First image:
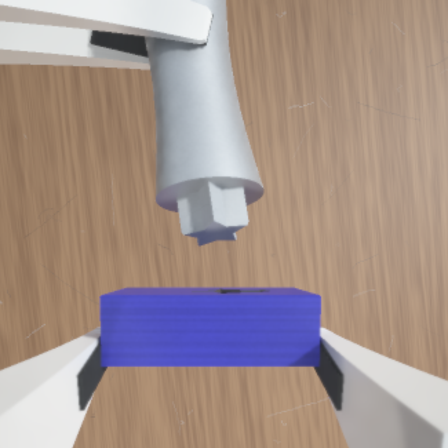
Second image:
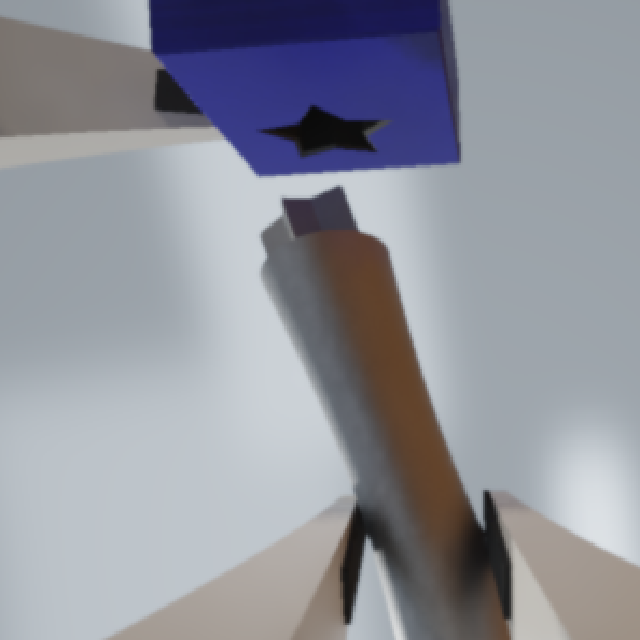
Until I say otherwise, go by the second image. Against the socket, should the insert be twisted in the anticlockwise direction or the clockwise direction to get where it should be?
clockwise
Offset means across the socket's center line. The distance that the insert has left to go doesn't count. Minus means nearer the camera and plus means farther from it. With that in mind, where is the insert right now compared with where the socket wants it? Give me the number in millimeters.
-4.1 mm
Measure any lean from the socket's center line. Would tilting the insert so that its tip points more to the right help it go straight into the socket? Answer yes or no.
yes
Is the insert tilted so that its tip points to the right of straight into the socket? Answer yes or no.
no
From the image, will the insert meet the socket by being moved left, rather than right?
No
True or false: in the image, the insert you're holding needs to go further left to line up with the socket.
False
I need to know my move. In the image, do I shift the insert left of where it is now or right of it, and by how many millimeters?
Right of it, 4.0 mm
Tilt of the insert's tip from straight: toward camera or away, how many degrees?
Away, 12°
